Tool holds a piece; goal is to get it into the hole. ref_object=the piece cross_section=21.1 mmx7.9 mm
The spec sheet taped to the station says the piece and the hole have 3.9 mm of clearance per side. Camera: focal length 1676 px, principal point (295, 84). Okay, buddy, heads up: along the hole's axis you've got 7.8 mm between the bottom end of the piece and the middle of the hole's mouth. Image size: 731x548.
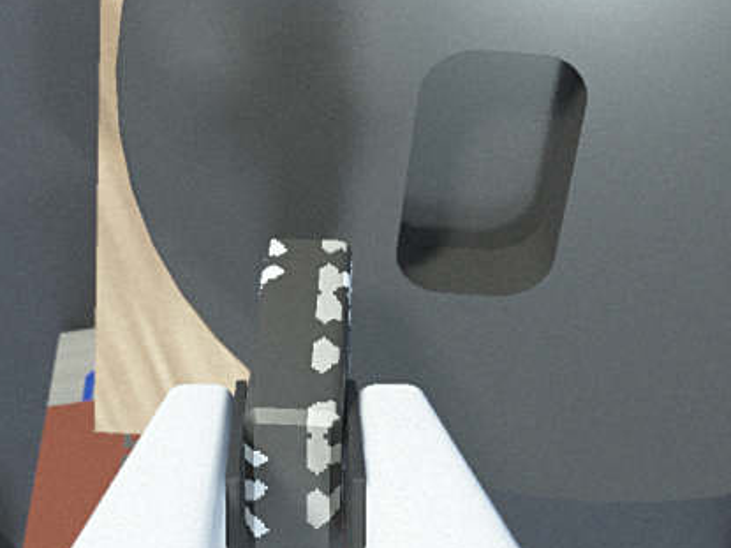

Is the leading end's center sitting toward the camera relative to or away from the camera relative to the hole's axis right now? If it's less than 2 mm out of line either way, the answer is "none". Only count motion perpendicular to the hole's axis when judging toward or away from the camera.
away
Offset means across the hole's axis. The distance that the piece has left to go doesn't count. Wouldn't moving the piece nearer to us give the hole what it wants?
Yes
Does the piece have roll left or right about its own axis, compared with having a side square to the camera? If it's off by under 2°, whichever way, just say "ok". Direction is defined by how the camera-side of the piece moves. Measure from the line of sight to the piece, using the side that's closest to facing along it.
left
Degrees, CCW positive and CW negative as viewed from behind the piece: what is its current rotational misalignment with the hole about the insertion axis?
4°
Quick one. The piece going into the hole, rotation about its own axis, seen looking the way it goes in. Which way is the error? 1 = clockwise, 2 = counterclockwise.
2
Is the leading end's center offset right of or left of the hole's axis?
left
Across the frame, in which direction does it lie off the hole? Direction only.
left
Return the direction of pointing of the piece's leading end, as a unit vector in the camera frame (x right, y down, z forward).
[0.06, -0.52, 0.85]
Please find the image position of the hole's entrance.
(488, 179)
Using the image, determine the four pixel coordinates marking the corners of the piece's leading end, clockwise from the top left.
(276, 240), (342, 243), (339, 401), (276, 398)
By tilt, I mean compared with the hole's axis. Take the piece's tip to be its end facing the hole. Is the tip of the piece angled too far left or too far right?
Too far right
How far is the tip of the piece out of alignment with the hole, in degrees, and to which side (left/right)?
4 degrees, right
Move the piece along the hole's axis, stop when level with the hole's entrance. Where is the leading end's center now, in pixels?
(308, 270)
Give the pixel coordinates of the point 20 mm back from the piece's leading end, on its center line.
(295, 473)
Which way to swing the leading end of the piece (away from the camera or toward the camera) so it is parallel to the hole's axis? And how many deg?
toward, 2°
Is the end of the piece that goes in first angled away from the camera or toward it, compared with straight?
away
